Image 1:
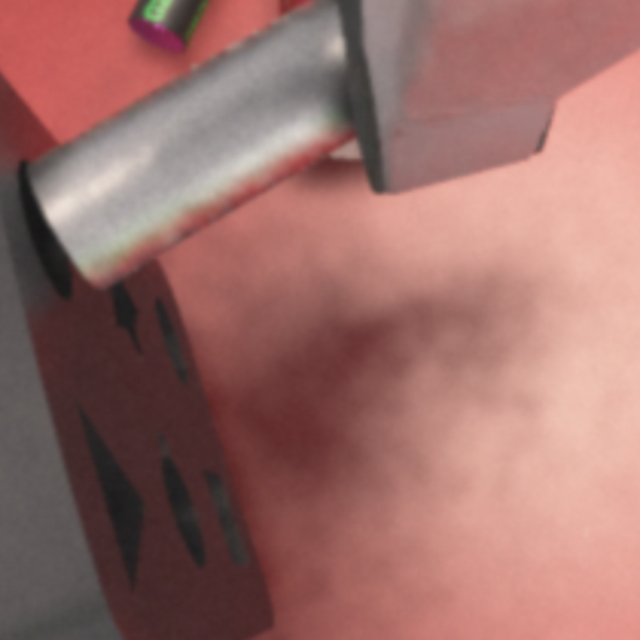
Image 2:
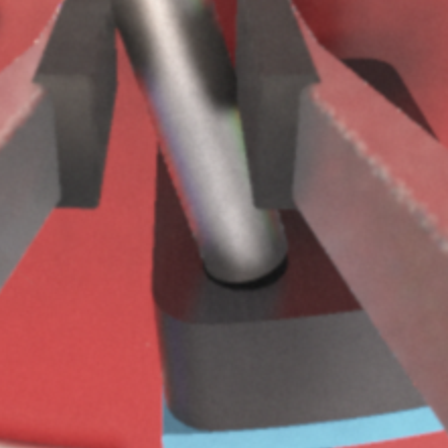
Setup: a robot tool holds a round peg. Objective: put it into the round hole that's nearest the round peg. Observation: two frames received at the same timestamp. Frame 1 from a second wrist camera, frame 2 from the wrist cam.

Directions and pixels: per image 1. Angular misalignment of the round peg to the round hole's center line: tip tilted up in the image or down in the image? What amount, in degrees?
Down, 12.2 degrees
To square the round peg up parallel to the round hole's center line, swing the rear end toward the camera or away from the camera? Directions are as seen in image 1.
Toward
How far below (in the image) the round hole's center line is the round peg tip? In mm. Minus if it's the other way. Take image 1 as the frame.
0
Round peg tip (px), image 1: (64, 227)
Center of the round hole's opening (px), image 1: (46, 229)
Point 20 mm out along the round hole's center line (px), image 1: (218, 171)
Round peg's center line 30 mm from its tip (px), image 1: (299, 88)
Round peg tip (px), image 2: (245, 252)
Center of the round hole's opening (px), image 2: (245, 262)
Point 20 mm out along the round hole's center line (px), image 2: (243, 178)
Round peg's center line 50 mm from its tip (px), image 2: (168, 23)
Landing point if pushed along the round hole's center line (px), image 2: (246, 259)
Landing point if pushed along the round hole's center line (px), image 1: (48, 233)
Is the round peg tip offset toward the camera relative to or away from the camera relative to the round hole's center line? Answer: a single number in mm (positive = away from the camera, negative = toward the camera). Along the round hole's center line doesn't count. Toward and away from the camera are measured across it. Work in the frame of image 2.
1
